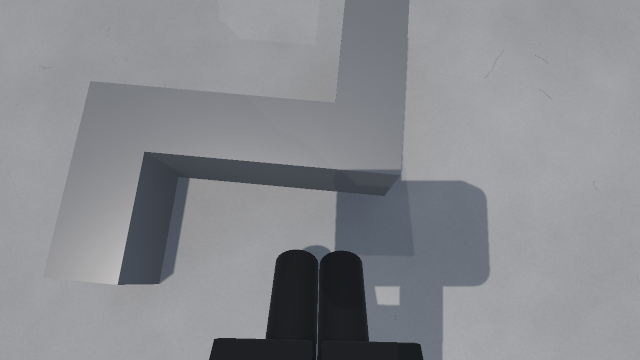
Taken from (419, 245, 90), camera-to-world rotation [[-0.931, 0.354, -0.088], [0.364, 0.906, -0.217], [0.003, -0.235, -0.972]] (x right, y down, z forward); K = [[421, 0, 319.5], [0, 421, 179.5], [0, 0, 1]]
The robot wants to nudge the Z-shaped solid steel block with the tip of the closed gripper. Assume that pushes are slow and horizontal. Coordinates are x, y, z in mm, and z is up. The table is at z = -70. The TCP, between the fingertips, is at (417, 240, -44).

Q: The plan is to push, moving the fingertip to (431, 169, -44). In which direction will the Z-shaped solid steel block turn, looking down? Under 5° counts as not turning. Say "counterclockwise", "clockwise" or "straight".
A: straight
